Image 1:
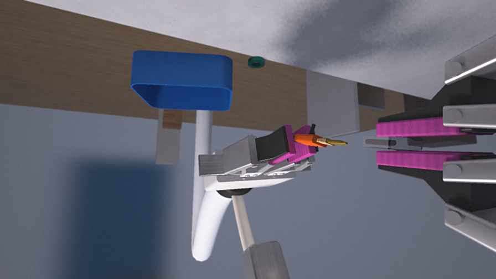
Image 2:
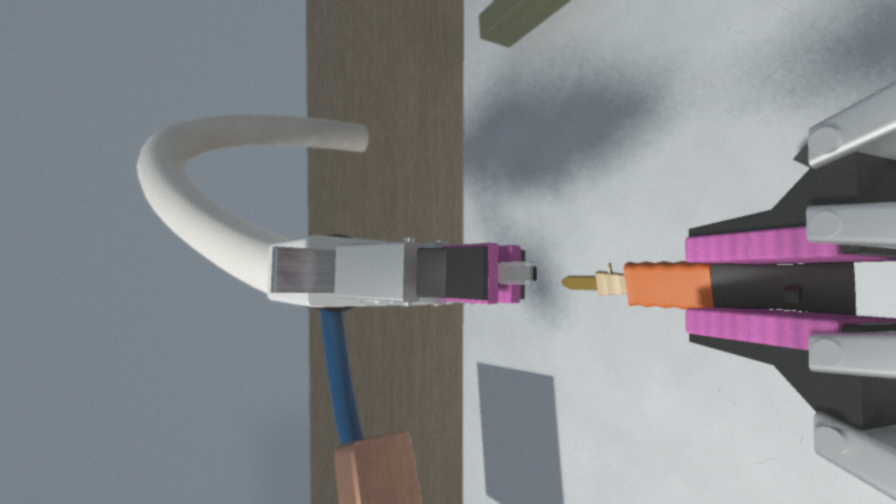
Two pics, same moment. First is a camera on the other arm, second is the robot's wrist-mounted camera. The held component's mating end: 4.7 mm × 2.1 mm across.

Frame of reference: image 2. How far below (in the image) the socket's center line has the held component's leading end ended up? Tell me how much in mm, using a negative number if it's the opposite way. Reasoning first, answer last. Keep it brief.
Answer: Tip at (562,282), socket at (534,273)
Gap along the axis ≈ 11.9 mm
Pushed straight in, it lands at (532,281)
Its miss has a component of 8.3 px down in the image
Scale that way ≈ 2.87 px/mm
Offset = 8.3 / 2.87 = 2.9 mm
Answer: 2.9
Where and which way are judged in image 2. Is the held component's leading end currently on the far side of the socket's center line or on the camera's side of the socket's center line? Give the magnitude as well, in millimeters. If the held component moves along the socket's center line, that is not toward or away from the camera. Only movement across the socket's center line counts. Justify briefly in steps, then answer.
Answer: Image 2: tip at (562,282), socket at (534,273)
Image 1: tip at (346,143), socket at (369,141)
Let g be the gap along the axis, d the offset away from image 2's camera, and s the offset downward in image 2
s ≈ 2.9 mm
In image 2 it looks 8.8 mm out along the axis: 0.82 g + 0.58 d - 0.01 s = 8.8
In image 1 it looks 1.7 mm across the axis (down is positive): -1.0 d + 0.03 s = 1.7
Solving: g = 11.9 mm, d = -1.6 mm
Answer: camera's side, 1.6 mm
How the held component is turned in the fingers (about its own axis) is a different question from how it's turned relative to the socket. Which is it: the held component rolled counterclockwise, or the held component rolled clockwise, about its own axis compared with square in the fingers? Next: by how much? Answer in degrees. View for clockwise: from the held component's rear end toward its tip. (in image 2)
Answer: counterclockwise, 17 deg
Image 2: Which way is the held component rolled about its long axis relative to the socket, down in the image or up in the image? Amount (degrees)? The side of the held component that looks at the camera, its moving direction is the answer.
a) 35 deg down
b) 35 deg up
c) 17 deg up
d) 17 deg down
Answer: d
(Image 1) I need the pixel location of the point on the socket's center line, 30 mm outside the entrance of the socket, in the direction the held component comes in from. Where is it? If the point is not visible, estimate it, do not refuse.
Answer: (328,138)
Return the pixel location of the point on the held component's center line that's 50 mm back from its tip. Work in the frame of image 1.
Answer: (295,139)
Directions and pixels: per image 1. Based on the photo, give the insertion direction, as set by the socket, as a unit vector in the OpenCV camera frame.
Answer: [0.37, 0.06, -0.93]
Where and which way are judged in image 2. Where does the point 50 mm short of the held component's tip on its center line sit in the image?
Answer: (746,286)
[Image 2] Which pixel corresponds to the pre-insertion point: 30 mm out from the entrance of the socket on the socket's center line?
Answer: (618,273)
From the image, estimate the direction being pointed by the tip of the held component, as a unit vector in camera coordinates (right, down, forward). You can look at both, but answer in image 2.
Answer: [-0.68, 0.02, 0.74]
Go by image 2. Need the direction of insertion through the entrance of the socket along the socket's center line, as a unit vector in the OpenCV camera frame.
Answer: [-0.68, 0.02, 0.74]
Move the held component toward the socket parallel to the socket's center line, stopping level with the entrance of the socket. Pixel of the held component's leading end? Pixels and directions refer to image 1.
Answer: (364,144)
